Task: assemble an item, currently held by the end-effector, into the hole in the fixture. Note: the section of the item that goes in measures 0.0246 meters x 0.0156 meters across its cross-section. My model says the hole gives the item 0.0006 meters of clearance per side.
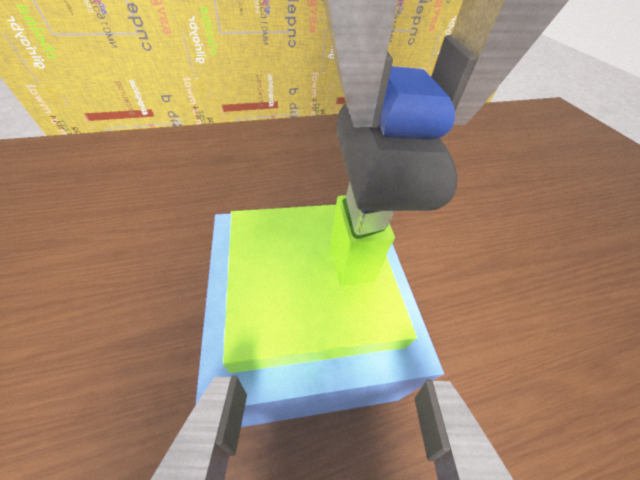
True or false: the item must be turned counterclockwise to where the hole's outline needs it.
True
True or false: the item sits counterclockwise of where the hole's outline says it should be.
False.
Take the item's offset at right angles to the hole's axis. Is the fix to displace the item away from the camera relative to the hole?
Yes
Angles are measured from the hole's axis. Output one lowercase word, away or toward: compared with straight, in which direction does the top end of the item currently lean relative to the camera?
away
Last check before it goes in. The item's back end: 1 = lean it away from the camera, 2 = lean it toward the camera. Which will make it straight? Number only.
2
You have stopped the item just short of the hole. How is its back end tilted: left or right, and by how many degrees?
Right, 2°
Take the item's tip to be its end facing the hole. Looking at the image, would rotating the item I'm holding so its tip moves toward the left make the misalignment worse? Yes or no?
Yes
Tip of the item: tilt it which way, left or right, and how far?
2° to the right
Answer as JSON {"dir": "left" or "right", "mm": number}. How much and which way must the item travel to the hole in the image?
{"dir": "left", "mm": 0.7}
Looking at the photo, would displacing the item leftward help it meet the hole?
Yes
